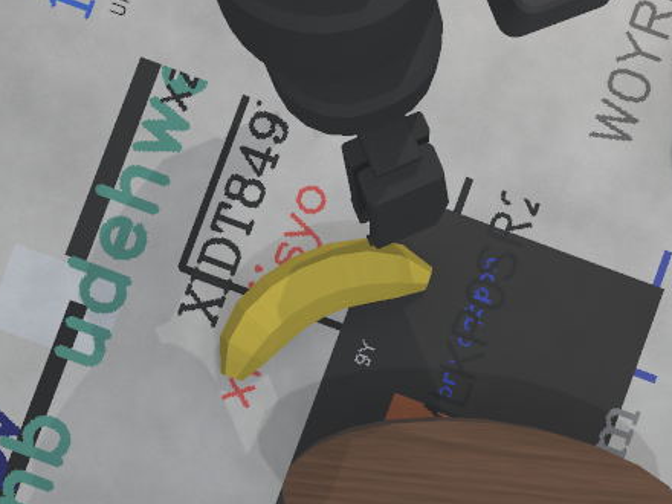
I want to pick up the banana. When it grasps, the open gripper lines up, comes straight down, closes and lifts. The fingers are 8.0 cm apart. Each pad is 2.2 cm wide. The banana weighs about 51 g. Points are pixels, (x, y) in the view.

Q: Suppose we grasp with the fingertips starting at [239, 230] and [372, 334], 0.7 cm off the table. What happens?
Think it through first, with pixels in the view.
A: Way in: clear.
The fingers overlap it by 2.1 cm from their tips.
Width at the pads: 3.8 cm
Once gripped, the pads press on it about 5° from head-on.
Weight: about 51 g
Center of mass: [314, 295], 0.4 cm horizontally from the middle of where it's gripped
The pads can hold that.
Answer: It's held firmly, and lifts cleanly.
